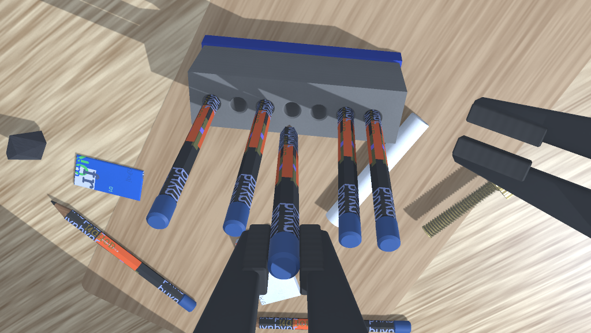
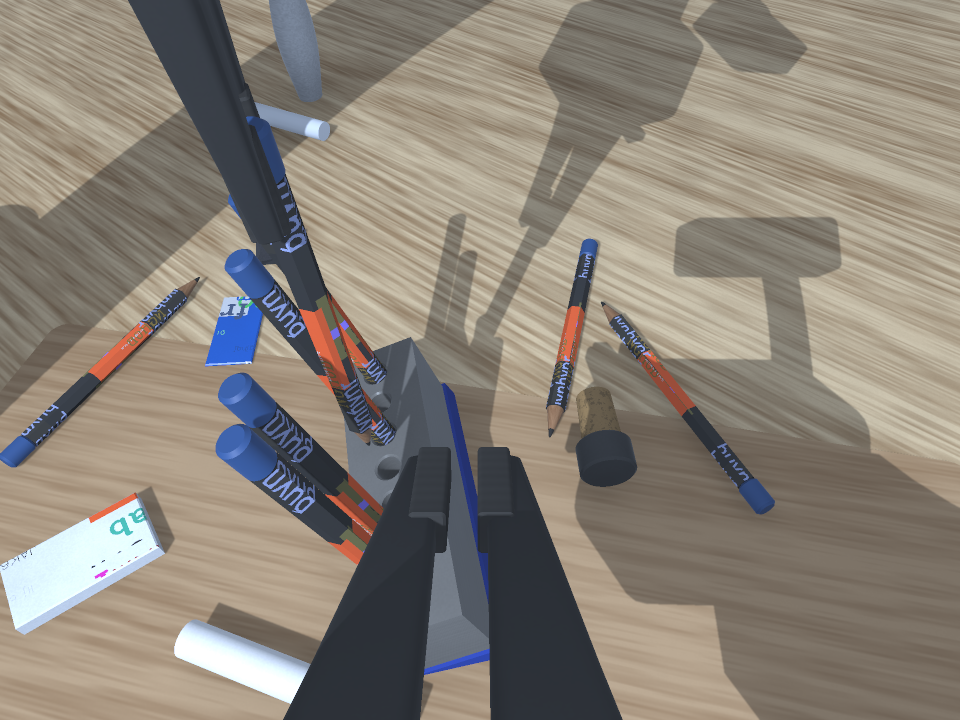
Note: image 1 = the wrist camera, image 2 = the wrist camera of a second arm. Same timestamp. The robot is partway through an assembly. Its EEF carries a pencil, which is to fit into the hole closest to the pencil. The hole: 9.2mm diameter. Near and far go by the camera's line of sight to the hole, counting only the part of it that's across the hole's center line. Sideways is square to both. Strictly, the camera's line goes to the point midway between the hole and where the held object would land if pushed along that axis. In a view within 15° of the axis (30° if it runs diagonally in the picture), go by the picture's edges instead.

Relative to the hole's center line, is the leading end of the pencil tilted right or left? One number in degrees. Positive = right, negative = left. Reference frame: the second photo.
-11
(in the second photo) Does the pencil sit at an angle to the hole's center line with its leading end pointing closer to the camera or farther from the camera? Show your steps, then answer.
Leading end at [368, 444]
50 mm back along its center line: [335, 358]
If it were straight, that would be at [295, 362]
The difference has a component of 18.8 px closer to the camera
At about 2.4 px/mm, that's 18.8 / 2.4 = 7.8 mm
Its back end leans asin(7.8 / 50) = 9° that way, so its leading end points farther from the camera
Answer: farther
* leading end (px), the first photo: [289, 125]
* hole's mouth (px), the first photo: [291, 110]
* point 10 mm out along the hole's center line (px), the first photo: [290, 119]
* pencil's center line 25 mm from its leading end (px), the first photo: [288, 141]
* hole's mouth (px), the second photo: [388, 467]
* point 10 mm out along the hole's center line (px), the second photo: [376, 454]
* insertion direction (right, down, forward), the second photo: [0.30, 0.57, 0.77]
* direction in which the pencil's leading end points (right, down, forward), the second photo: [0.06, 0.59, 0.80]
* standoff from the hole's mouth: 16.8 mm
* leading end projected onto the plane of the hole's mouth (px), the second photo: [388, 466]
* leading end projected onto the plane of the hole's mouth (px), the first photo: [291, 109]
